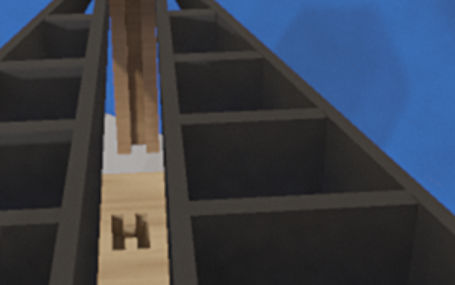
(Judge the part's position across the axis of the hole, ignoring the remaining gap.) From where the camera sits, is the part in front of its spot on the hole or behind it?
behind

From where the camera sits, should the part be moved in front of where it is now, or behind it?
in front

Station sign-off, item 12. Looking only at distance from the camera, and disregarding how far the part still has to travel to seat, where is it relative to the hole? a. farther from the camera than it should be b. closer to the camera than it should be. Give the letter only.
a

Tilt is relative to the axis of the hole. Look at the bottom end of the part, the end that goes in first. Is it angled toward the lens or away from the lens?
toward

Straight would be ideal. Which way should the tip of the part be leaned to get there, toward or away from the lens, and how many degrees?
Away from the lens, 18°

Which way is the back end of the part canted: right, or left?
It's canted left.

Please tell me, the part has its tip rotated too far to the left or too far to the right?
Too far to the right.
